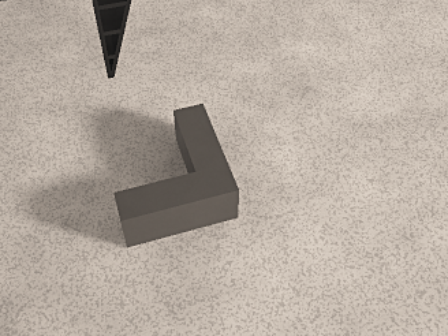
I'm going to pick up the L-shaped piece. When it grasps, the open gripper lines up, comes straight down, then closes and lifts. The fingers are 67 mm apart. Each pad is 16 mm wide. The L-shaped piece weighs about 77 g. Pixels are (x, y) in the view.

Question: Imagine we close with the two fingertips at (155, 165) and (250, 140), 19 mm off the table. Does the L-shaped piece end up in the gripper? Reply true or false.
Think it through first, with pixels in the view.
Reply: Way in: clear.
The fingers overlap it by 12 mm from their tips.
Width at the pads: 21 mm
Once gripped, the pads press on it head-on.
Weight: about 77 g
Center of mass: (187, 180), 23 mm horizontally from the middle of where it's gripped
The pads can hold that.
Answer: true
